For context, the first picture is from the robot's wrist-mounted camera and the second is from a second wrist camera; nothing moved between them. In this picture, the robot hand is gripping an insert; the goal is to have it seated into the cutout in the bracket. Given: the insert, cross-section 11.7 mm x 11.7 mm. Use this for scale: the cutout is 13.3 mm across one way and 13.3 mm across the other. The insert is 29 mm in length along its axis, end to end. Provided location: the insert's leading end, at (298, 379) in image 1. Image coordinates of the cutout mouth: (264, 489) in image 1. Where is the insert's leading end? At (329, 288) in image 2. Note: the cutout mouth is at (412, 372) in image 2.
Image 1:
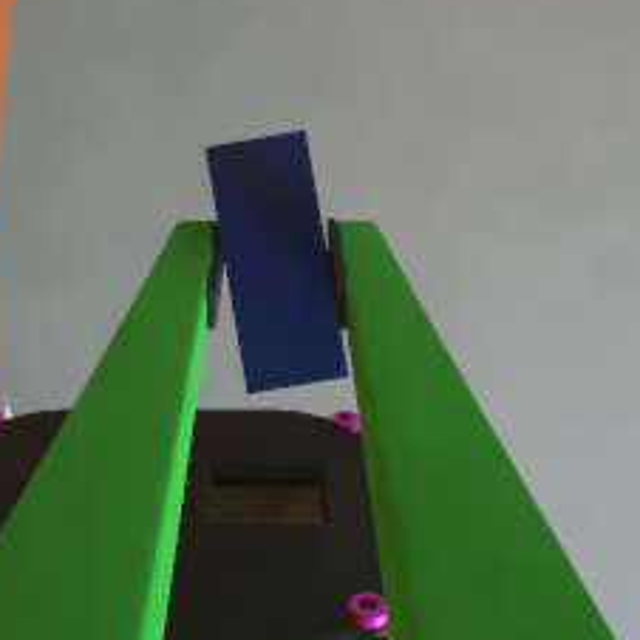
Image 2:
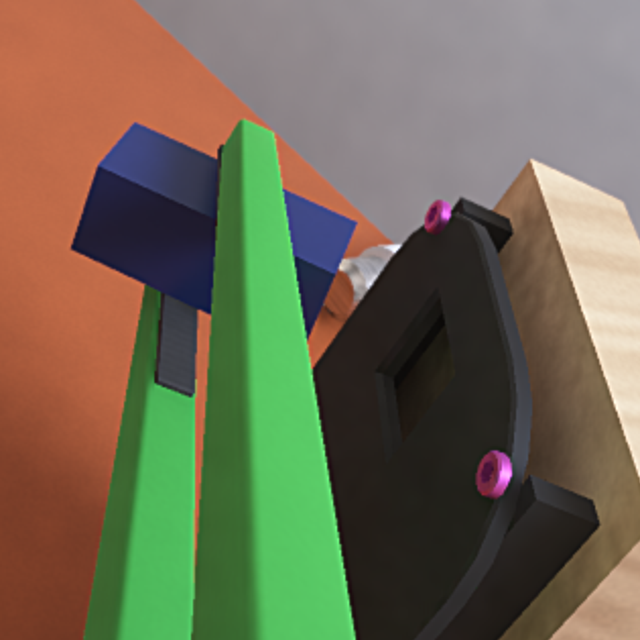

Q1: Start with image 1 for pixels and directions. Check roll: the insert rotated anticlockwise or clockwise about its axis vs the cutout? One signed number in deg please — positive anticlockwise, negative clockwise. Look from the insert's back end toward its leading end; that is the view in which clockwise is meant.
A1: 0
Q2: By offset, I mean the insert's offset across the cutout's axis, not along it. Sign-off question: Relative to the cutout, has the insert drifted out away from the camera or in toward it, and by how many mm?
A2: Out away from the camera, 3 mm
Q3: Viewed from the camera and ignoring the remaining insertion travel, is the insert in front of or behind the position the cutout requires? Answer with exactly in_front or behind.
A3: behind
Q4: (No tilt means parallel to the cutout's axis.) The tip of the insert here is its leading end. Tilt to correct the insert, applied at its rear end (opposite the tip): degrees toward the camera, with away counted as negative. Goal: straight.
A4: 18°
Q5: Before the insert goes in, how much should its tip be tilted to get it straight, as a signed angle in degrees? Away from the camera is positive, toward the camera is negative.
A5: +18°
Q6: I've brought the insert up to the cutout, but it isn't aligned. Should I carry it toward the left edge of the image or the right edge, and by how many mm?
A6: The left edge, 4 mm
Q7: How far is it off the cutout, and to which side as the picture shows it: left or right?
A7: 4 mm to the right
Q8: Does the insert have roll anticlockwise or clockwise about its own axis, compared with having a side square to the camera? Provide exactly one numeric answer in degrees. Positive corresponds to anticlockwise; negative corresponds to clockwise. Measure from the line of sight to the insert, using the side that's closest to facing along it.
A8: -2
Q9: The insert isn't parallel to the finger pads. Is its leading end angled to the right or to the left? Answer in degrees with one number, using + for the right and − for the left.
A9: 10
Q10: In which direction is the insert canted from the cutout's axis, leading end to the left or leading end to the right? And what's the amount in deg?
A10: 10° right
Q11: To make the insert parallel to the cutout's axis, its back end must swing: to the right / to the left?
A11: right
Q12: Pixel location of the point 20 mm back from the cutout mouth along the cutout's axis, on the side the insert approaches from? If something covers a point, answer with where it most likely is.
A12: (264, 333)
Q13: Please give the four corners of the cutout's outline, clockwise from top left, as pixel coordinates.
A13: (211, 462), (318, 462), (322, 519), (205, 519)
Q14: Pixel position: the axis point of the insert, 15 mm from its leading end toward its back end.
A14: (276, 254)
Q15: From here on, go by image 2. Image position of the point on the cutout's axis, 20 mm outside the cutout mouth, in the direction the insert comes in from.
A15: (257, 308)
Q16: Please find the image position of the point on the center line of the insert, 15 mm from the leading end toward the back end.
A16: (209, 233)
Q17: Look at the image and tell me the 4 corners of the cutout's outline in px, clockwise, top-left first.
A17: (435, 293), (451, 374), (388, 455), (377, 371)
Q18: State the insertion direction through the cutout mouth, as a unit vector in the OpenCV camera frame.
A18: [0.89, 0.42, 0.21]
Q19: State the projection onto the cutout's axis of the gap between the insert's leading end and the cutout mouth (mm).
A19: 13
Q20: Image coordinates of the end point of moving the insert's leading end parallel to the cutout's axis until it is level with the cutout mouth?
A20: (427, 330)
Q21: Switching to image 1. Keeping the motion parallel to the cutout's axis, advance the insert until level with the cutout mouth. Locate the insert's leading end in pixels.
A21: (297, 476)
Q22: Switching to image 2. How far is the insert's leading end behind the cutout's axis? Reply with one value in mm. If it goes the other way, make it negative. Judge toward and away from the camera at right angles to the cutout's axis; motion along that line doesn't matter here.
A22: 0
